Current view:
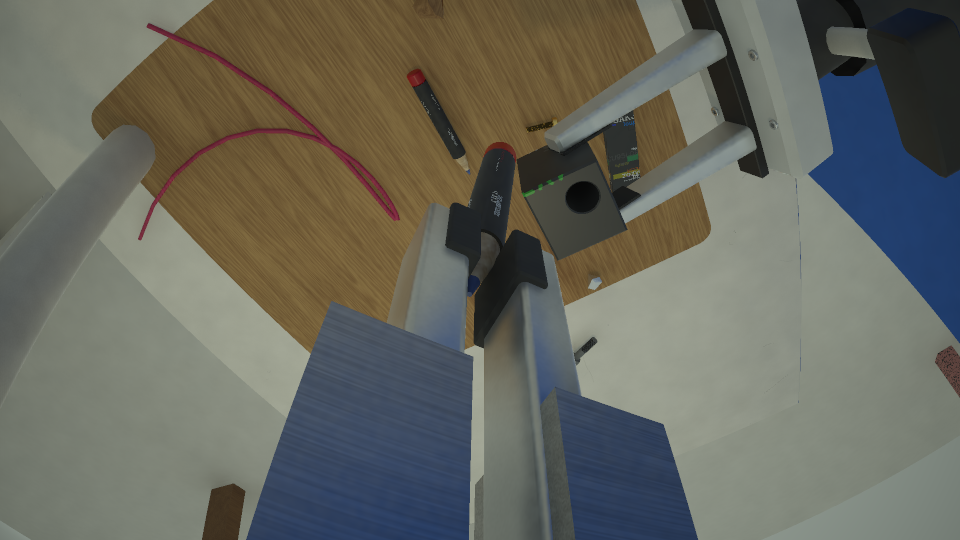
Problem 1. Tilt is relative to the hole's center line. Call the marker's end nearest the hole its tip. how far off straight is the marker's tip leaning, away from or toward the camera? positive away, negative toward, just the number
+4°
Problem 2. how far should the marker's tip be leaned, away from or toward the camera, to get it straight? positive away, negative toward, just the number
-4°
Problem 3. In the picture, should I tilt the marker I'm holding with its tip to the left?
Yes
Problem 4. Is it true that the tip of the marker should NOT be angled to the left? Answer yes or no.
no
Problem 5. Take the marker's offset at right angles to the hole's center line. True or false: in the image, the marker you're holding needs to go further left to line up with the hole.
False
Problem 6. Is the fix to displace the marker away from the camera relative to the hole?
Yes
